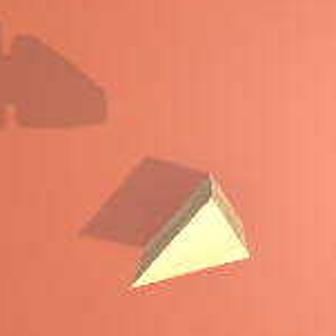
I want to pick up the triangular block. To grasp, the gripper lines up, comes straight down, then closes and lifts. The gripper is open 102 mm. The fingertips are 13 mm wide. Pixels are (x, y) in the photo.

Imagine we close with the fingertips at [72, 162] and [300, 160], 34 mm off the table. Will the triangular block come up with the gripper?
No.
